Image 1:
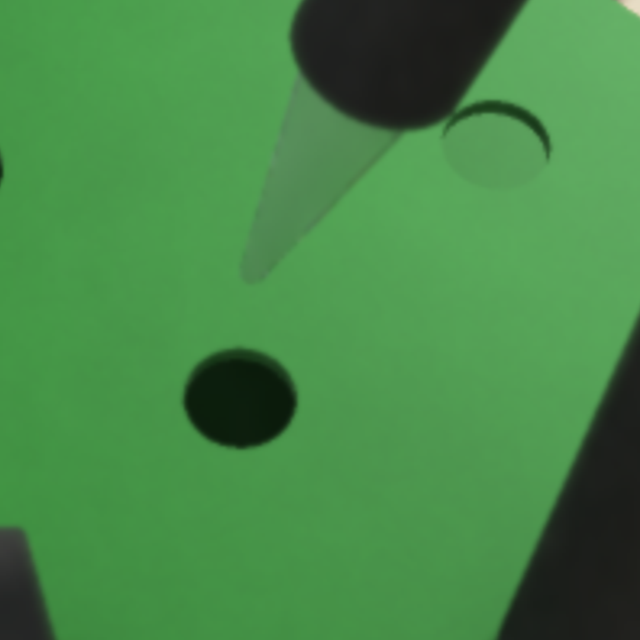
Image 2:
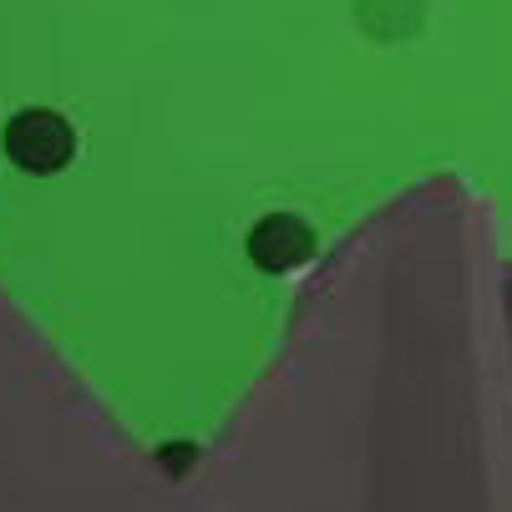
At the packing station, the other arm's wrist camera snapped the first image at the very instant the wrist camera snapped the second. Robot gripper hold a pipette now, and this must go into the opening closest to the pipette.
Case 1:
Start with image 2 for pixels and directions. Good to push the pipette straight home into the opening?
Not yet. Tilt the pipette's rear end 14.8° left and 8.9° toward the bottom of the picture, pivoting on its leading end. Then push it straight in.
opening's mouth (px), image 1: [239, 397]
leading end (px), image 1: [250, 274]
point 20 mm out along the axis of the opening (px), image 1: [253, 247]
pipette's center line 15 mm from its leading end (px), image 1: [336, 126]
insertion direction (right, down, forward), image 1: [0.05, 0.43, 0.90]
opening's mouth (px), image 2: [281, 246]
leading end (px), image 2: [291, 279]
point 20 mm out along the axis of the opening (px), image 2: [293, 287]
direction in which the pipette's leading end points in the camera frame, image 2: [-0.39, -0.09, 0.92]
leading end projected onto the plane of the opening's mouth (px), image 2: [281, 245]
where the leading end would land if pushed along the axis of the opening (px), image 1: [239, 396]
